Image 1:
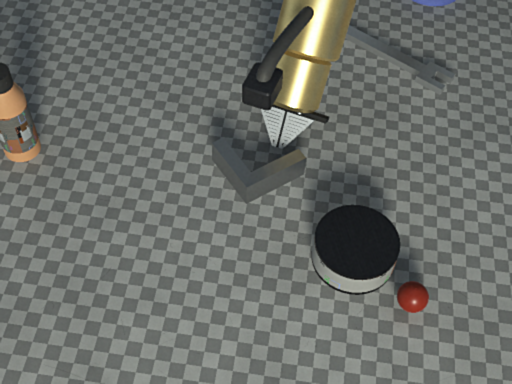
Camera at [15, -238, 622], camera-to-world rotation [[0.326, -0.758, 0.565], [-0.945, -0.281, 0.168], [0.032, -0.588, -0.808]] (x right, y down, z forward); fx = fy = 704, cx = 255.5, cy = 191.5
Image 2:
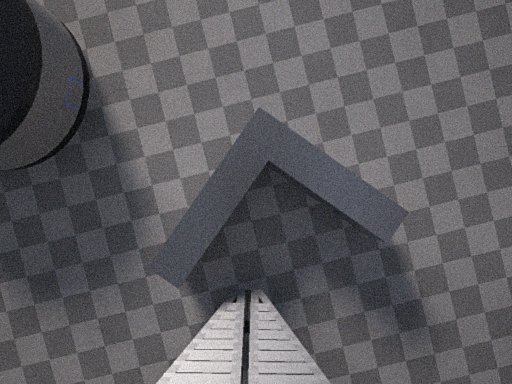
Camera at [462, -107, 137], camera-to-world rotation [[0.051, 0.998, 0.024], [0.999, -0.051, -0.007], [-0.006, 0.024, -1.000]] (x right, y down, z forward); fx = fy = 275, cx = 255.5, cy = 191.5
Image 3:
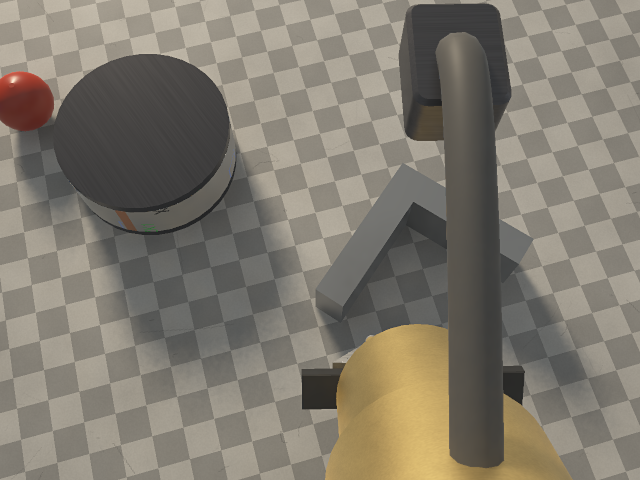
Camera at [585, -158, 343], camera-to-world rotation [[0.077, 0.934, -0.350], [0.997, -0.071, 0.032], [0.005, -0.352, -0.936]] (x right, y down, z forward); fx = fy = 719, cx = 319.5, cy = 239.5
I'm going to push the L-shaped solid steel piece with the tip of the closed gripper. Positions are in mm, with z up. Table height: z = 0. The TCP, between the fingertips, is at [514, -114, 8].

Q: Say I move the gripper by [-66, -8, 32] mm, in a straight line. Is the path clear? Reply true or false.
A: false

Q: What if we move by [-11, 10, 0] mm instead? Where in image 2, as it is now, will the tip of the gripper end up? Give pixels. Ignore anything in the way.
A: [267, 272]

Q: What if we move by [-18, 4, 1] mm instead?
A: [254, 260]
